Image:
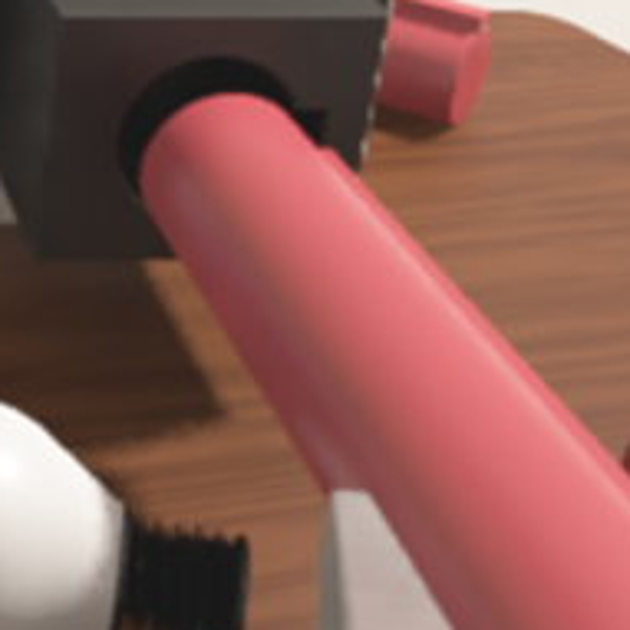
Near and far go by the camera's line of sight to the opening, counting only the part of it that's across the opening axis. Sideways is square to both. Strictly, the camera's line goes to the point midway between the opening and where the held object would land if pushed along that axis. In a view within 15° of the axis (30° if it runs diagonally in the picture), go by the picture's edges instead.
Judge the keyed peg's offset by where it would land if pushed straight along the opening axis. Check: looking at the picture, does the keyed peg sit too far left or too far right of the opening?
Too far left
